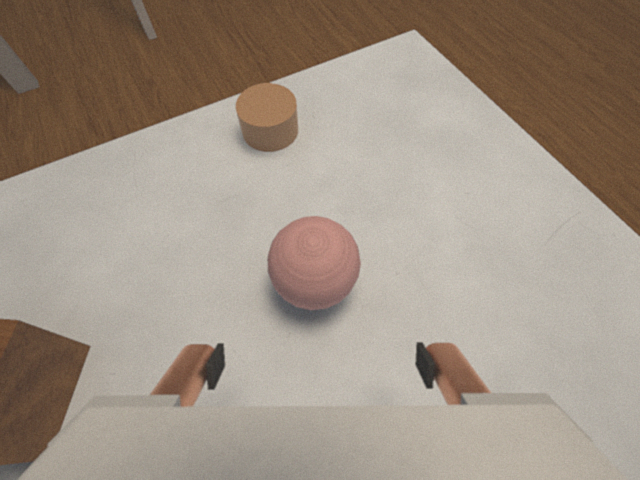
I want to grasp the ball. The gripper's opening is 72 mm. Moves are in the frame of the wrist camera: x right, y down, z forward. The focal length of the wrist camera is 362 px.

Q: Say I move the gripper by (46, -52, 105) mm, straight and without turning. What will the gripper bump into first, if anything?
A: The ball

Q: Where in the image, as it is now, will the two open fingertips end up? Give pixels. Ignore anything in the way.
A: (334, 227) and (442, 226)

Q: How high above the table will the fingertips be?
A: 21 mm

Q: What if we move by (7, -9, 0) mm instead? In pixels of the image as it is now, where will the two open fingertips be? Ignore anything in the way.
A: (242, 330) and (432, 328)

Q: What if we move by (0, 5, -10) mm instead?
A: (217, 376) and (422, 375)

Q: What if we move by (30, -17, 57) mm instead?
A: (308, 289) and (443, 288)

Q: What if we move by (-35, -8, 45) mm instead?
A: (177, 310) and (321, 310)
